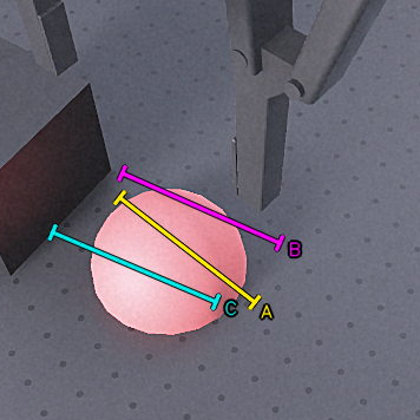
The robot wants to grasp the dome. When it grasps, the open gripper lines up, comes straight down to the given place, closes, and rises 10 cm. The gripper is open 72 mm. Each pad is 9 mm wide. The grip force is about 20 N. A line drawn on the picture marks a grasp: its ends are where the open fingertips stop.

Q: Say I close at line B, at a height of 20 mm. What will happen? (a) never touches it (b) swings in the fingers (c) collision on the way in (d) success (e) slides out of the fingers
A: e
